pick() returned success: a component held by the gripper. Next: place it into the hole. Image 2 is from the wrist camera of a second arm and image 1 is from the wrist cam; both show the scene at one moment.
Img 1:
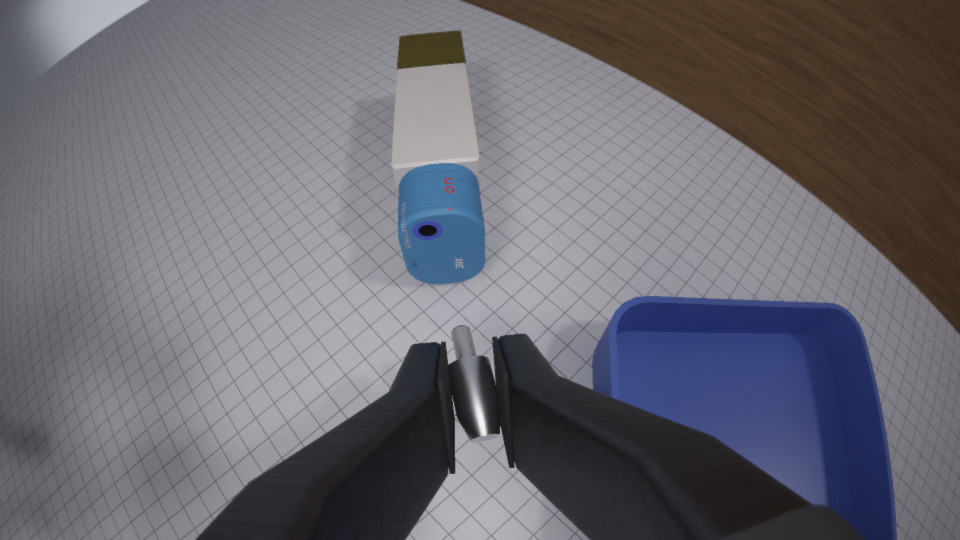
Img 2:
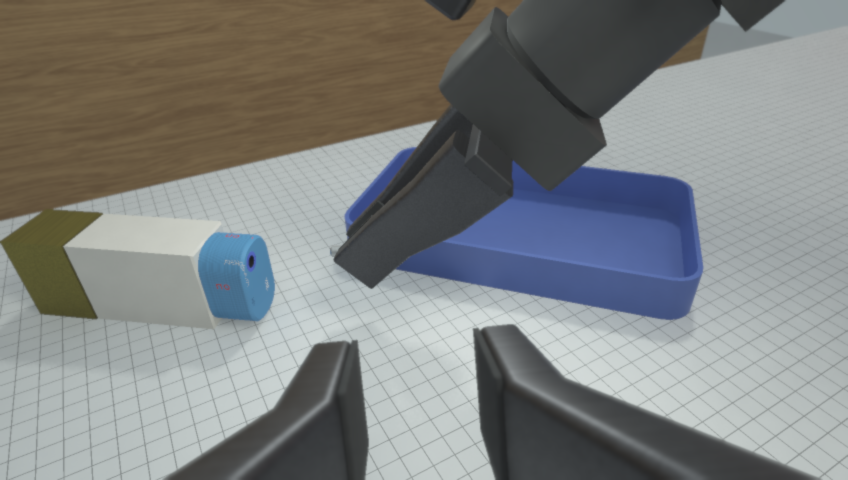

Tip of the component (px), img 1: (460, 328)
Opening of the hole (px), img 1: (427, 230)
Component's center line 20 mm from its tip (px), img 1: (475, 396)
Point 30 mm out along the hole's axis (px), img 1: (431, 311)
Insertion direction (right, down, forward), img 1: [-0.10, -0.84, 0.54]
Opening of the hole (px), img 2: (251, 261)
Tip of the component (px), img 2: (330, 251)
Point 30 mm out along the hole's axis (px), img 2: (311, 266)
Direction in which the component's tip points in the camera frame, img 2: [-1.00, 0.00, 0.04]
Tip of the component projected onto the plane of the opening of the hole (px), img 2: (256, 246)
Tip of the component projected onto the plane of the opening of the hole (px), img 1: (451, 221)

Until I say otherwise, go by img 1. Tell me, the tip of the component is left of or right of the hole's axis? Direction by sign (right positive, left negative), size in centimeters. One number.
+0.78

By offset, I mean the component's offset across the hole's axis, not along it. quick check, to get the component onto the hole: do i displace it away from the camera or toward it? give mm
away from the camera, 4.1 mm

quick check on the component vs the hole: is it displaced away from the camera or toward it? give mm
toward the camera, 4.1 mm

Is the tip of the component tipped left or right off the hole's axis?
Left

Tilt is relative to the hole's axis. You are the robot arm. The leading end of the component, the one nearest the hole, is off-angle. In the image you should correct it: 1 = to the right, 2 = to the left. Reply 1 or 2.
1
